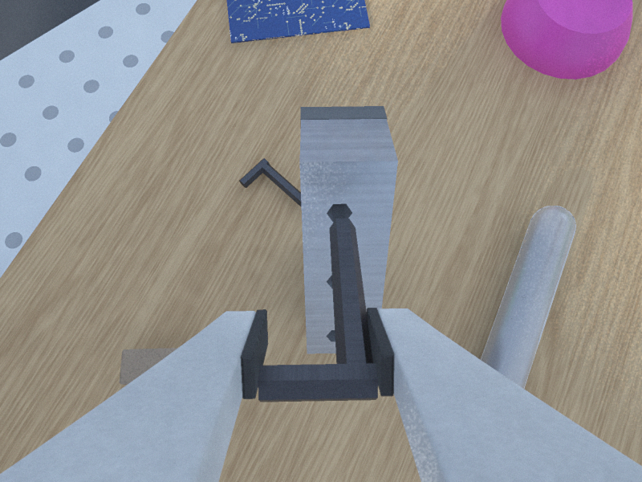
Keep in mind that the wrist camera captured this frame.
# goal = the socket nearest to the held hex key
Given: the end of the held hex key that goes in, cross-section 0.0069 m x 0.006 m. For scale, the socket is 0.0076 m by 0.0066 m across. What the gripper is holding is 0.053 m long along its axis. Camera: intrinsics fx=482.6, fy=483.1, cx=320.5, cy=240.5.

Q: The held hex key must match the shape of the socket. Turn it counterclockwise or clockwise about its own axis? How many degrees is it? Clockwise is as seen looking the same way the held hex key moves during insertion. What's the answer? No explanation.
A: 0°
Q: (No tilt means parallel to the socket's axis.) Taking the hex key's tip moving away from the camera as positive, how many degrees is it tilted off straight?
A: 4°
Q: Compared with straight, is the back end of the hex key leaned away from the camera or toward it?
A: Toward the camera
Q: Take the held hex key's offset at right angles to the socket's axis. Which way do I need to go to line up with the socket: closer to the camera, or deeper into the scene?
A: Deeper into the scene.
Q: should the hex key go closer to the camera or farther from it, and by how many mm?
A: farther from the camera, 4.8 mm
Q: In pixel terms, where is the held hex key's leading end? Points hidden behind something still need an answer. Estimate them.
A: (342, 227)
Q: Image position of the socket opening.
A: (339, 213)
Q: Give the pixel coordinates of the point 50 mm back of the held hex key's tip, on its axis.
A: (356, 382)
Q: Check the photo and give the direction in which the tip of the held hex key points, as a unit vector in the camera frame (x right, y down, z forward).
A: [-0.02, -0.59, 0.81]
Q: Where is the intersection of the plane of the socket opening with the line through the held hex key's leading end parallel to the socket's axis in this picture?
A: (340, 199)
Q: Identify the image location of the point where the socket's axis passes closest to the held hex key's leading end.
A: (341, 241)
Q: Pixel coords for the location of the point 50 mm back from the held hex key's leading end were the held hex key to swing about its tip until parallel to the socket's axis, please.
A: (356, 393)
